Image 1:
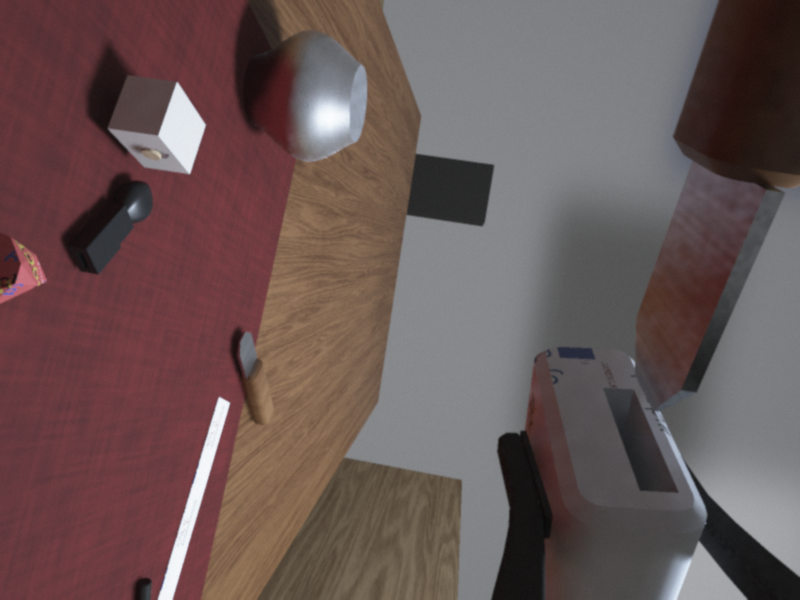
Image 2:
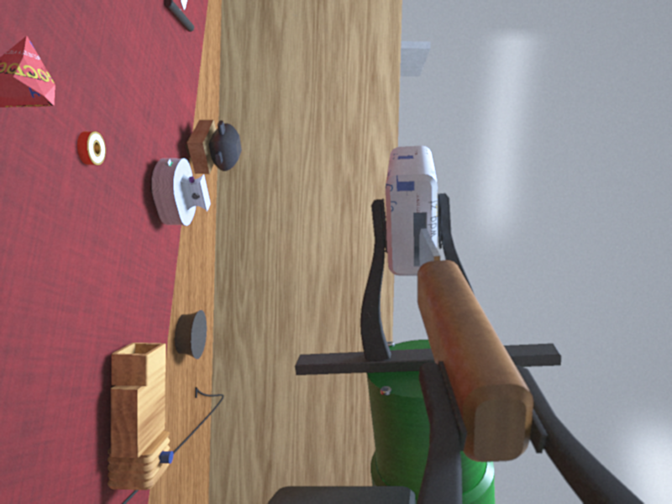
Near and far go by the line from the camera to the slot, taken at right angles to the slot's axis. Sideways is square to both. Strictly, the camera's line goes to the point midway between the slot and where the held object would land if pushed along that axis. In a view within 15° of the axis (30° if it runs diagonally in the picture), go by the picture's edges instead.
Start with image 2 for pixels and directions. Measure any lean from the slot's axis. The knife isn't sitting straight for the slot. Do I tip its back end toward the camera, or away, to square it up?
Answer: Away
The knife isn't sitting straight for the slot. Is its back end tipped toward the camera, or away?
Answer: Toward
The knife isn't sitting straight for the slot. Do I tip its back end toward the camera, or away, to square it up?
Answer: Away
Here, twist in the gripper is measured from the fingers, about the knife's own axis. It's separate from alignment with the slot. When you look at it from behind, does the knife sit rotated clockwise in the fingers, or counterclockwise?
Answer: counterclockwise
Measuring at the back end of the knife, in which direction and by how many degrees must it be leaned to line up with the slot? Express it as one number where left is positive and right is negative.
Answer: +7°
